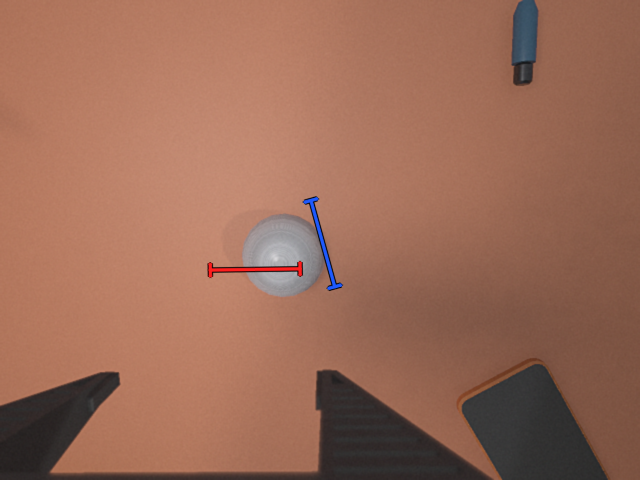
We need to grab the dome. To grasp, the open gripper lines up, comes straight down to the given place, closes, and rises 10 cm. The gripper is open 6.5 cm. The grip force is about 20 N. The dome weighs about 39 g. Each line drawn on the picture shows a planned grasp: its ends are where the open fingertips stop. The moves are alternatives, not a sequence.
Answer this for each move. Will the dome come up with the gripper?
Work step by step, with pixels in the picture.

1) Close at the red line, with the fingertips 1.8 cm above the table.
Open fingertips: (210, 270) and (300, 268)
Way in: a finger hits the dome at (299, 269).
Answer: No

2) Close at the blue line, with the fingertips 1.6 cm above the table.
Open fingertips: (310, 200) and (334, 286)
Way in: clear.
Between the pads: nothing. They close 0.2 cm to the side of it.
Answer: No
